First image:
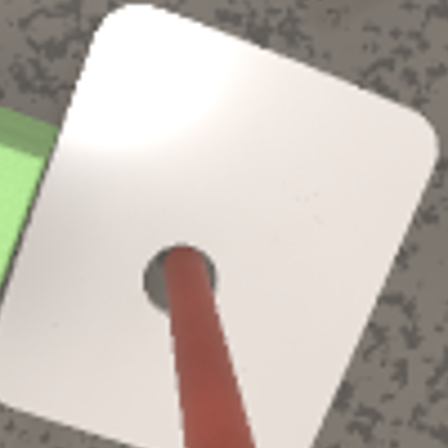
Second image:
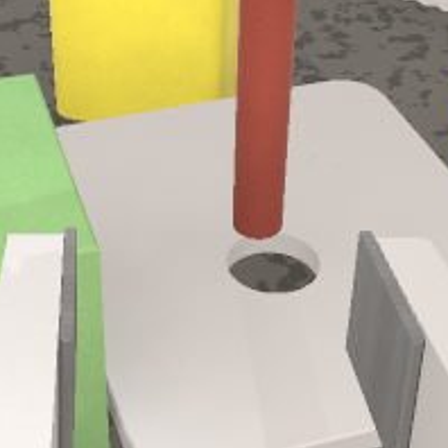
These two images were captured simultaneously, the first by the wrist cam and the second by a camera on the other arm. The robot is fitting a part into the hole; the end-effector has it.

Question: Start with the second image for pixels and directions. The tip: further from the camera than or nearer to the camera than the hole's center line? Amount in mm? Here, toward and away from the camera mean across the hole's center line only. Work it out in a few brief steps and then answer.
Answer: The second image: tip at (257, 223), hole at (273, 262)
The first image: tip at (183, 266), hole at (180, 281)
Let g be the gap along the axis, d the offset away from the second image's camera, and s the offset to the right in the second image
s ≈ -3.2 mm
In the second image it looks 6.8 mm out along the axis: 0.77 g + 0.64 d + 0.01 s = 6.8
In the first image it looks 1.6 mm across the axis (right is positive): 0.86 d + 0.5 s = 1.6
Solving: g = 5.8 mm, d = 3.7 mm
=> 3.7 mm further
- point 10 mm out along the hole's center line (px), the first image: (184, 292)
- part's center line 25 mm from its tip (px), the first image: (190, 297)
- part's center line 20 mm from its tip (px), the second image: (261, 132)
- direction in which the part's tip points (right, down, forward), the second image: [0.02, 0.78, 0.63]
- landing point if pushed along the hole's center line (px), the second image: (256, 248)
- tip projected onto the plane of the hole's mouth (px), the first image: (181, 260)
